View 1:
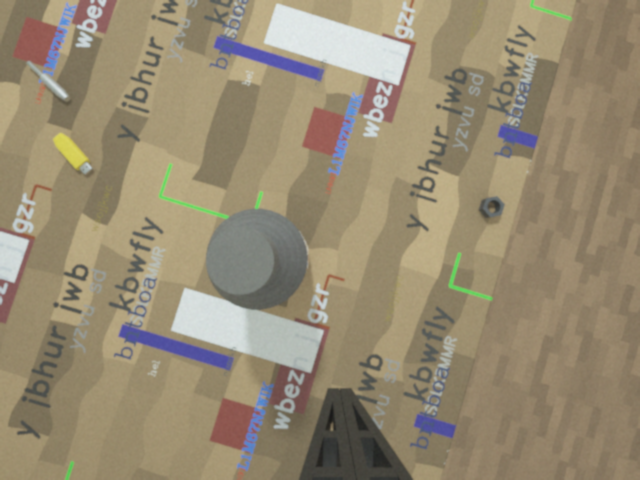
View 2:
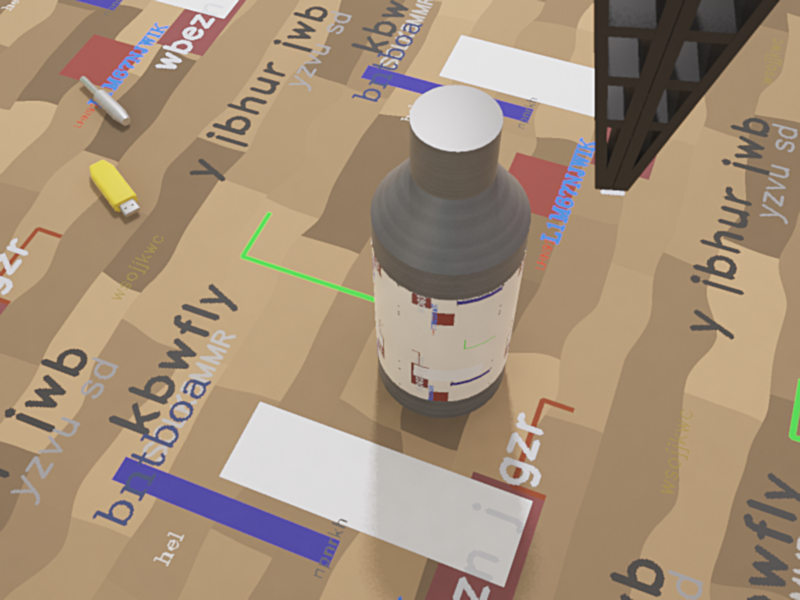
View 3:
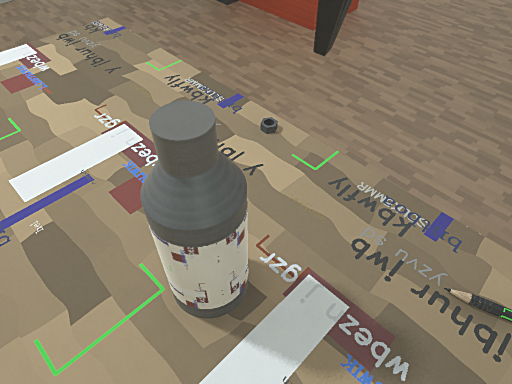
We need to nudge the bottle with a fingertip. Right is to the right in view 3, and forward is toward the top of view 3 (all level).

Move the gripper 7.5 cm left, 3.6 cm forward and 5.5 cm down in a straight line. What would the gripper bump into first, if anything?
Nothing
